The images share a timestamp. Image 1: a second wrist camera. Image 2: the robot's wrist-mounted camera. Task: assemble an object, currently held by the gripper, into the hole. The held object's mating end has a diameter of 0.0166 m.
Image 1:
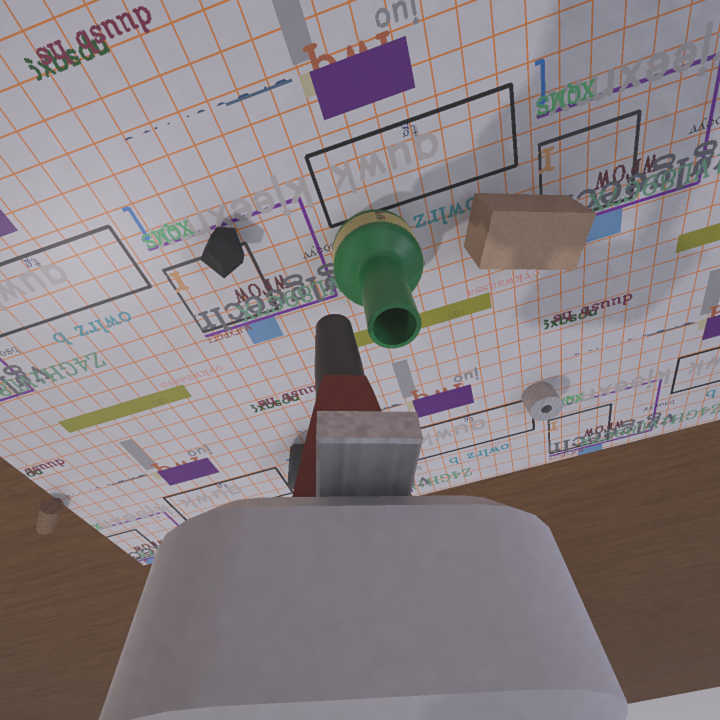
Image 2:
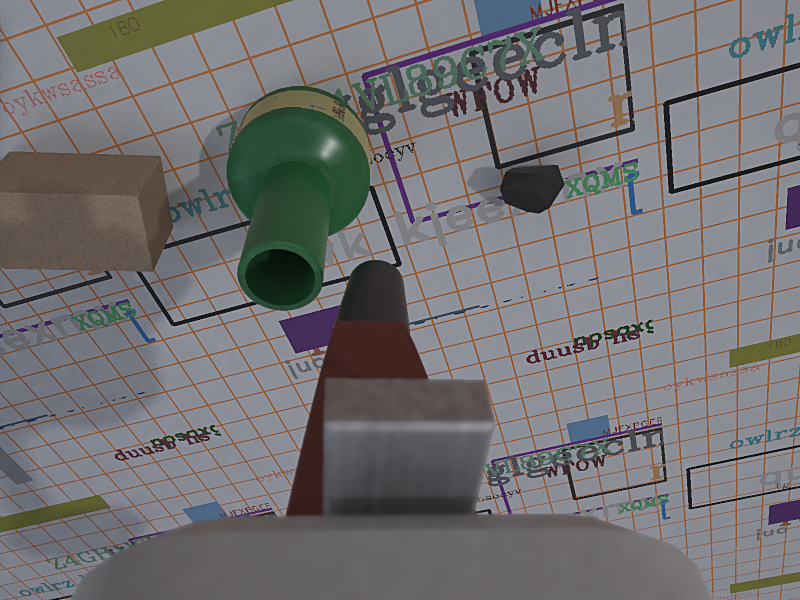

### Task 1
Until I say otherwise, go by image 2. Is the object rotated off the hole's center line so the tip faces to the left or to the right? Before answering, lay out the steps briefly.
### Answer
Tip at (376, 284)
10 mm back along its center line: (374, 304)
If it were straight, that would be at (376, 309)
The difference has a component of 2.8 px to the left
At about 4.25 px/mm, that's 2.8 / 4.25 = 0.7 mm
Its back end leans asin(0.7 / 10) = 4° that way, so its tip points to the right
Answer: right
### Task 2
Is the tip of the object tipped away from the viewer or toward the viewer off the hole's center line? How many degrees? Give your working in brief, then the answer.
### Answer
Tip at (376, 284)
10 mm back along its center line: (374, 304)
If it were straight, that would be at (376, 309)
The difference has a component of 4.8 px toward the viewer
At about 3.38 px/mm, that's 4.8 / 3.38 = 1.4 mm
Its back end leans asin(1.4 / 10) = 8° that way, so its tip points away from the viewer
Answer: away, 8°
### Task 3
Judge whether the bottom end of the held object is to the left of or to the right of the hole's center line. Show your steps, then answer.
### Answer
Tip at (376, 284), hole at (280, 278)
Gap along the axis ≈ 1.2 mm
Pushed straight in, it lands at (376, 281)
Its miss has a component of 95.8 px to the right
Scale that way ≈ 4.07 px/mm
Offset = 95.8 / 4.07 = 23.5 mm
Answer: right
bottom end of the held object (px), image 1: (333, 327)
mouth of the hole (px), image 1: (394, 327)
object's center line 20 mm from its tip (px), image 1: (338, 366)
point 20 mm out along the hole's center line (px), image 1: (403, 357)
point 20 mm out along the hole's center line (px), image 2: (270, 330)
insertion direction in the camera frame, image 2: [-0.03, -0.60, 0.80]
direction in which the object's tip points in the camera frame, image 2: [0.01, -0.48, 0.88]
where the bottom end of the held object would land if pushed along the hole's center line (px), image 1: (333, 326)
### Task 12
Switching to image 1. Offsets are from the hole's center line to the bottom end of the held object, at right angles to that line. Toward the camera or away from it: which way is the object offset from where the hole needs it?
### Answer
Toward
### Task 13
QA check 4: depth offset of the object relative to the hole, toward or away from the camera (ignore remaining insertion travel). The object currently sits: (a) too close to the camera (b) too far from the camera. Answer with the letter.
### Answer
a
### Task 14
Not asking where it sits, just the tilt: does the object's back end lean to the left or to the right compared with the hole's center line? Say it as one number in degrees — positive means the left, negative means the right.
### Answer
-1
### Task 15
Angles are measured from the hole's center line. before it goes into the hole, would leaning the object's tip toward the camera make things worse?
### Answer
yes
